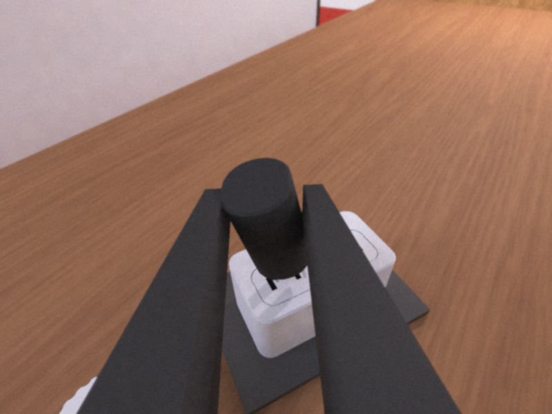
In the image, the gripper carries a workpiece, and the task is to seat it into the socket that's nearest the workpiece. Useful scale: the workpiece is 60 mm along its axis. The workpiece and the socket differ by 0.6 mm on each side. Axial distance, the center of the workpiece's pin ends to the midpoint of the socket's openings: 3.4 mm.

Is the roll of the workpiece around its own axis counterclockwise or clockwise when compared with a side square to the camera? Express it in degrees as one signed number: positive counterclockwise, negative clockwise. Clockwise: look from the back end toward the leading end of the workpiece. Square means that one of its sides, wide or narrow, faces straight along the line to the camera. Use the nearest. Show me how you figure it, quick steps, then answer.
Across its leading end, its midline runs from (276, 276) to (306, 271)
Square to the camera, that would run from (276, 279) to (305, 268)
So it's rolled about 15° clockwise
=> -15
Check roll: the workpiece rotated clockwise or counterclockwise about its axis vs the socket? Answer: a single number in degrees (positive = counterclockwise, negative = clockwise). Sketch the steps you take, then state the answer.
Across its leading end, its midline runs from (276, 276) to (306, 271)
Matched to the socket, that would run from (277, 282) to (304, 266)
So it's rolled about 25° clockwise
=> -25
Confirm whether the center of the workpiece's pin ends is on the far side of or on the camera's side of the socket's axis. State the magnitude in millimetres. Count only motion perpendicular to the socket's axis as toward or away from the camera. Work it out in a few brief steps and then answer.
Leading end at (291, 274), socket at (283, 278)
Gap along the axis ≈ 3.4 mm
Pushed straight in, it lands at (291, 278)
Its miss has a component of 0.2 px towards the camera
Scale that way ≈ 1.81 px/mm
Offset = 0.2 / 1.81 = 0.1 mm
=> Camera's side, 0.1 mm
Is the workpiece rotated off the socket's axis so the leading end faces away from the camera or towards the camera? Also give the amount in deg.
Away, 6°
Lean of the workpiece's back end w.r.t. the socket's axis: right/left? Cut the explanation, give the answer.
Left
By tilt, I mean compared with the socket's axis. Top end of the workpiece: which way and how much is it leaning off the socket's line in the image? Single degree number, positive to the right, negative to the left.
-12°
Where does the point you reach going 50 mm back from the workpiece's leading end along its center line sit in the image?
(262, 203)
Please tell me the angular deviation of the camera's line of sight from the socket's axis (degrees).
35°
